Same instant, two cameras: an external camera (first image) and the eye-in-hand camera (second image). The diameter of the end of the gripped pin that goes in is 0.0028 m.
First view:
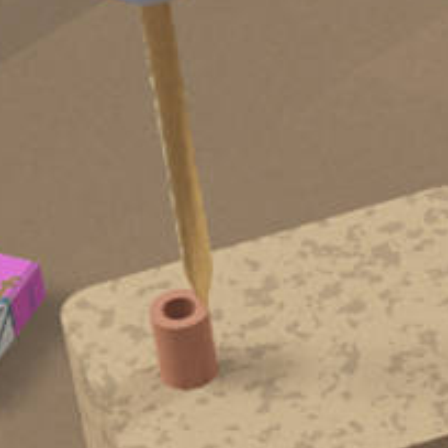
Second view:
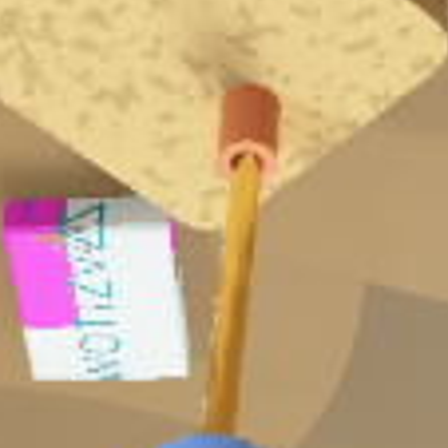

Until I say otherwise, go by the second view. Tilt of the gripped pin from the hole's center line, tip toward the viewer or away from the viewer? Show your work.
Tip at (249, 149)
30 mm back along its center line: (221, 404)
If it were straight, that would be at (235, 398)
The difference has a component of 7.1 px away from the viewer
At about 7.59 px/mm, that's 7.1 / 7.59 = 0.9 mm
Its back end leans asin(0.9 / 30) = 2° that way, so its tip points toward the viewer
Final answer: Toward

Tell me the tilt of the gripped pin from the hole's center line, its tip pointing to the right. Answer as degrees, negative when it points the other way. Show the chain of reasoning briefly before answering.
Tip at (249, 149)
30 mm back along its center line: (221, 404)
If it were straight, that would be at (235, 398)
The difference has a component of 13.8 px to the left
At about 11.72 px/mm, that's 13.8 / 11.72 = 1.2 mm
Its back end leans asin(1.2 / 30) = 2° that way, so its tip points to the right
Final answer: 2

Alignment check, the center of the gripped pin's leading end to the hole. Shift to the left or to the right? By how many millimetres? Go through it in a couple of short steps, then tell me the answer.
Tip at (249, 149), hole at (247, 164)
Gap along the axis ≈ 1.4 mm
Pushed straight in, it lands at (249, 138)
Its miss has a component of 1.1 px to the right
Scale that way ≈ 10.68 px/mm
Offset = 1.1 / 10.68 = 0.1 mm
Final answer: Left, 0.1 mm

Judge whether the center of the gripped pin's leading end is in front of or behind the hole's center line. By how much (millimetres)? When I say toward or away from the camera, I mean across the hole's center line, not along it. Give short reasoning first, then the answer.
The second view: tip at (249, 149), hole at (247, 164)
The first view: tip at (204, 306), hole at (178, 308)
Let g be the gap along the axis, d the offset away from the second view's camera, and s the offset to the right in the second view
s ≈ 0.1 mm
In the second view it looks -1.3 mm out along the axis: 0.69 g + 0.72 d = -1.3
In the first view it looks 2.4 mm across the axis (right is positive): -0.78 d - 0.62 s = 2.4
Solving: g = 1.4 mm, d = -3.2 mm
Final answer: In front, 3.2 mm
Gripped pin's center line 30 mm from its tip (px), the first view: (159, 37)
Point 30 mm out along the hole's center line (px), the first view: (134, 50)
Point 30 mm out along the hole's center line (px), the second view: (233, 409)
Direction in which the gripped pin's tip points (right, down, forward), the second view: [0.11, -0.85, 0.51]
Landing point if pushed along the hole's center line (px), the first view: (206, 318)
